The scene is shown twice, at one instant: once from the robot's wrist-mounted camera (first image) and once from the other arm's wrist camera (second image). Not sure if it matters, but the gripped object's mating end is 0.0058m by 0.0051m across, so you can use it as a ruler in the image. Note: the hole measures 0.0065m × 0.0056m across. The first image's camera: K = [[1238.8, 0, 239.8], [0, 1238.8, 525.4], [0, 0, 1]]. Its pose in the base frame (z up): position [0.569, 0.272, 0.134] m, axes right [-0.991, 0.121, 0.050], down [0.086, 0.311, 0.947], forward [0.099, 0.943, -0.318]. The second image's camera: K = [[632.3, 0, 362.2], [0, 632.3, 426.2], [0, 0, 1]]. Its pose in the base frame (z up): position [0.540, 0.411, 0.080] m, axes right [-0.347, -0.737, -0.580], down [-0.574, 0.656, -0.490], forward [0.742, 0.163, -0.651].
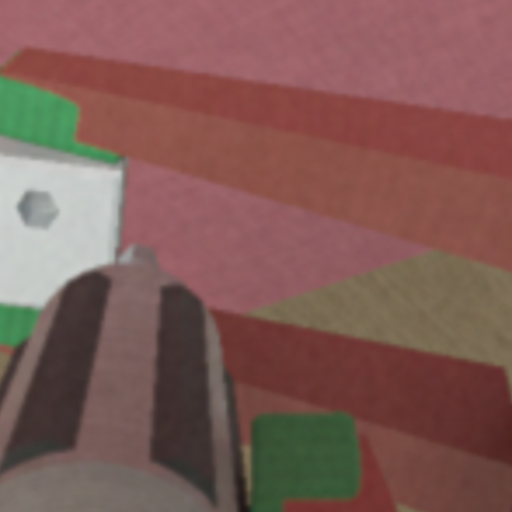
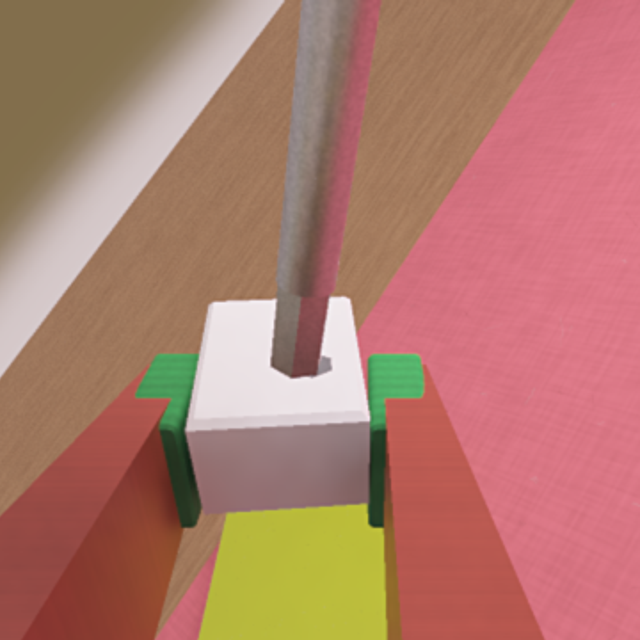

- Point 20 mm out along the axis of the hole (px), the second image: (304,223)
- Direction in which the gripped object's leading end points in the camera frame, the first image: [-0.04, -0.41, 0.91]
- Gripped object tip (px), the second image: (295,366)
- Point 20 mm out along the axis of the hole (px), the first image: (16,260)
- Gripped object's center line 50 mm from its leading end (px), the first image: (125,368)
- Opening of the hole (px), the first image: (37,209)
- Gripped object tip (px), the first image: (139,262)
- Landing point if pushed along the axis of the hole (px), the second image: (300,440)
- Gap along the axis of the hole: 11 mm
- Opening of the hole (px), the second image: (311,365)
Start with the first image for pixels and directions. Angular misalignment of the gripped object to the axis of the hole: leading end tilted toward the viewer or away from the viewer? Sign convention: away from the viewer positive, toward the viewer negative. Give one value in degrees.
9
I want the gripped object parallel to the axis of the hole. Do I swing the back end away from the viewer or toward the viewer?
Away
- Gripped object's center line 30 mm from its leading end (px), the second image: (335,51)
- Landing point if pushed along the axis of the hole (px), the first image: (144,235)
